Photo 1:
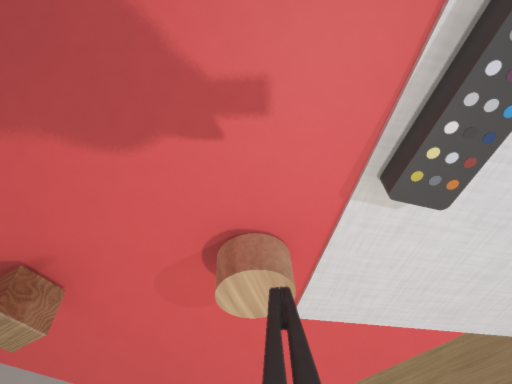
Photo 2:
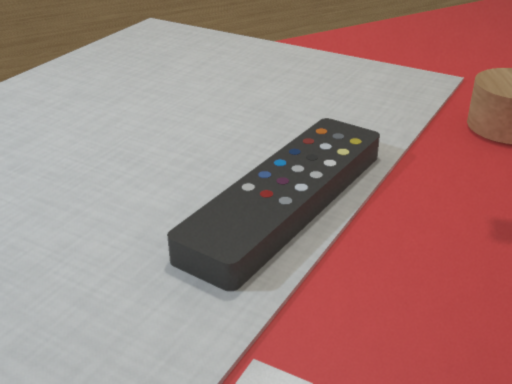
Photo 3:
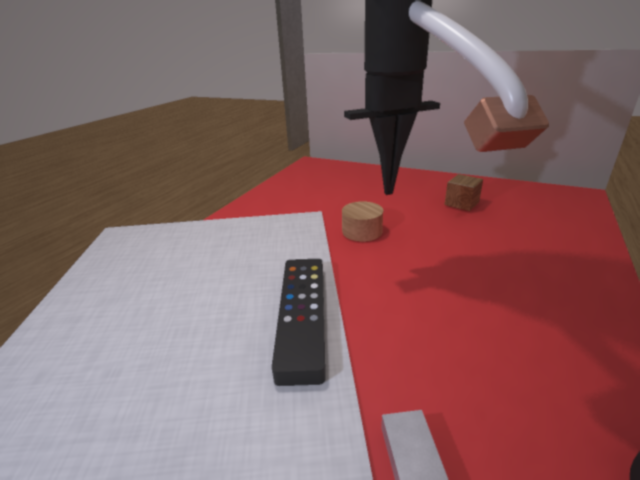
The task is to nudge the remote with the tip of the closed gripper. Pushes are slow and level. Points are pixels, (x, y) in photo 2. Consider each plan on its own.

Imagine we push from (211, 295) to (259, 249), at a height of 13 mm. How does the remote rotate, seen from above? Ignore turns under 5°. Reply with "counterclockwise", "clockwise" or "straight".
straight

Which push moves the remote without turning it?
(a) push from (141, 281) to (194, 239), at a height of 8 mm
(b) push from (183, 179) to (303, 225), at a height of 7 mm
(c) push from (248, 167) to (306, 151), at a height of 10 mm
(a)

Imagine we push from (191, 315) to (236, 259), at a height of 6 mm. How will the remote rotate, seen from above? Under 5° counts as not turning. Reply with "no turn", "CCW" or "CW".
no turn

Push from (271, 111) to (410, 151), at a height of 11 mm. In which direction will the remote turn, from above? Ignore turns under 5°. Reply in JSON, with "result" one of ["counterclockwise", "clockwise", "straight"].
{"result": "clockwise"}

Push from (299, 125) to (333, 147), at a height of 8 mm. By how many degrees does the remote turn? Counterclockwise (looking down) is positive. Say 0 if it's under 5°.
-13

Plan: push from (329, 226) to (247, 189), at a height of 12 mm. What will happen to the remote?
It slides, and turns clockwise by about 25° (seen from above).

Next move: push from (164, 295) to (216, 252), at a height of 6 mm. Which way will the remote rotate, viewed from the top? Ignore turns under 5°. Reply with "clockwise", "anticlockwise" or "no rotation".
no rotation

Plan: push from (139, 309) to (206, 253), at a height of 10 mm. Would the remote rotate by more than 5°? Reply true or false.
false

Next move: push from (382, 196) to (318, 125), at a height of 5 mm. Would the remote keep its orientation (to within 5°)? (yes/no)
no

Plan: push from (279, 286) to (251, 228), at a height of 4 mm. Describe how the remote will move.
It slides, and turns clockwise by about 15° (seen from above).
